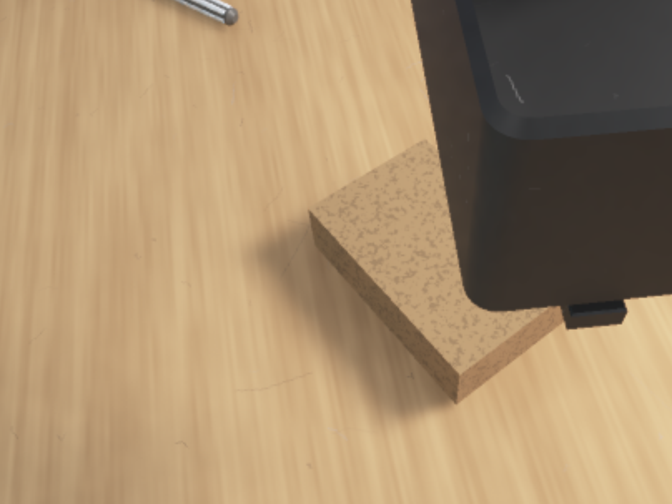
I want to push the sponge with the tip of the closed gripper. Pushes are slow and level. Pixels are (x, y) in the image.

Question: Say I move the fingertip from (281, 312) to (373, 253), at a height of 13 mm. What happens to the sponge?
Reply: It slides, and turns clockwise by about 20° (seen from above).

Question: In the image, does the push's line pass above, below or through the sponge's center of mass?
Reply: Above it

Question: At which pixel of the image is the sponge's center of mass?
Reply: (439, 262)
